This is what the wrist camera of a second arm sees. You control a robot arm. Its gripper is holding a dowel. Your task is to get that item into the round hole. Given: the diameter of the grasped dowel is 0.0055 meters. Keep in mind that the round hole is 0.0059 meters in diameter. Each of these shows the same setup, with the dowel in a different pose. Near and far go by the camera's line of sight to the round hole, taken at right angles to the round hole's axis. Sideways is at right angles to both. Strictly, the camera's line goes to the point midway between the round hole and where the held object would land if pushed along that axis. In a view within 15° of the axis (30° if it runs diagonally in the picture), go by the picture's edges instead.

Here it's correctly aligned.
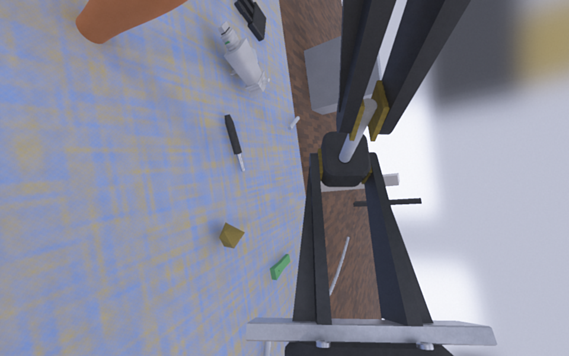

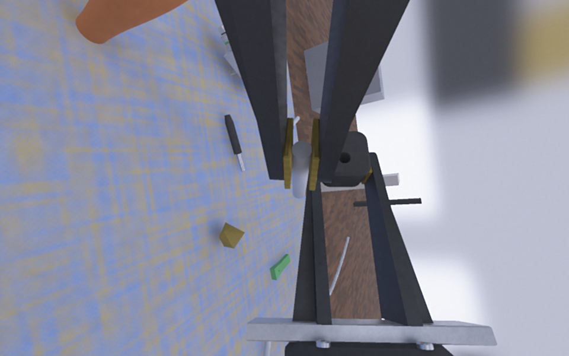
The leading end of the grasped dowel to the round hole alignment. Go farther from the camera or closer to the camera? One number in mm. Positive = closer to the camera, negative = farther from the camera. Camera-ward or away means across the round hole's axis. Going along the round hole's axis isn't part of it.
-26.7
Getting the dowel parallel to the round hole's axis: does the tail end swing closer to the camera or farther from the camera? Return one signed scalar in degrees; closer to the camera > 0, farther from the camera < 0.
0
